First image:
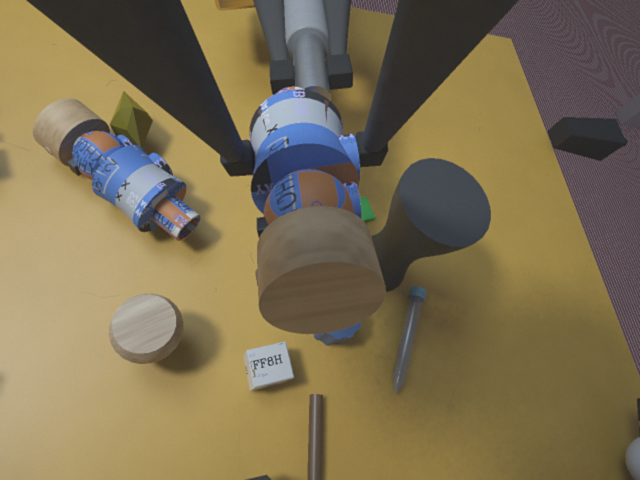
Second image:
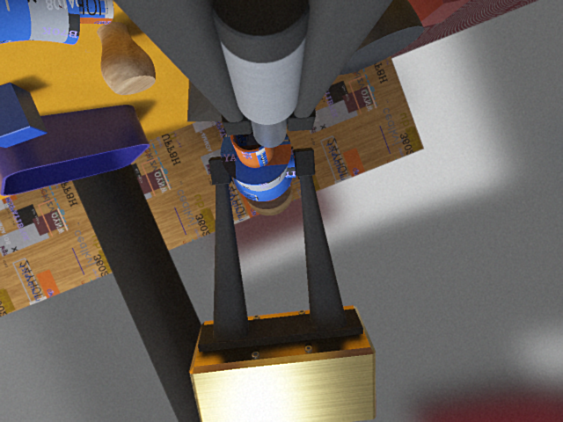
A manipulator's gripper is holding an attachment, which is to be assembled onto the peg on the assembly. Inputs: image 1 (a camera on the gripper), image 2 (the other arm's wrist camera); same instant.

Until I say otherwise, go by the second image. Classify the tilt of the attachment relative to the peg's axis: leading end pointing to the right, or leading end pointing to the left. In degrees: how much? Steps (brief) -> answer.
Leading end at x=250, y=134
50 mm back along its center line: x=261, y=169
If it were straight, that would be at x=256, y=159
The difference has a component of 3.8 px to the right
At about 1.61 px/mm, that's 3.8 / 1.61 = 2.4 mm
Its rear end leans asin(2.4 / 50) = 3° that way, so its leading end points to the left
Answer: left, 3 degrees
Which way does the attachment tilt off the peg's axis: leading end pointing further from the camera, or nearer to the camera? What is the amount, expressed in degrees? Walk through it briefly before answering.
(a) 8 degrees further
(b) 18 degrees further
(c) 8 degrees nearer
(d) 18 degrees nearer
Leading end at x=250, y=134
50 mm back along its center line: x=261, y=169
If it were straight, that would be at x=256, y=159
The difference has a component of 10.7 px nearer to the camera
At about 1.58 px/mm, that's 10.7 / 1.58 = 6.8 mm
Its rear end leans asin(6.8 / 50) = 8° that way, so its leading end points further from the camera
Answer: a
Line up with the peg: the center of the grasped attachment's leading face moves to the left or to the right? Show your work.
Leading end at x=250, y=134, peg at x=269, y=131
Gap along the axis ≈ 2.4 mm
Pushed straight on, it lands at x=249, y=132
Its miss has a component of 19.8 px to the left
Scale that way ≈ 2.09 px/mm
Offset = 19.8 / 2.09 = 9.5 mm
Answer: right
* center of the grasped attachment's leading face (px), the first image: x=292, y=107
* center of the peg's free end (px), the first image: x=313, y=101
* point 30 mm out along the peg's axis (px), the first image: x=318, y=148
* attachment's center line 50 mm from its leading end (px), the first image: x=304, y=180
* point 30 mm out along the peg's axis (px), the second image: x=271, y=149
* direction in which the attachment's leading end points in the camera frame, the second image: [-0.06, -0.23, -0.97]
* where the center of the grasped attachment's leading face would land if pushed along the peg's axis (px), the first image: x=292, y=103
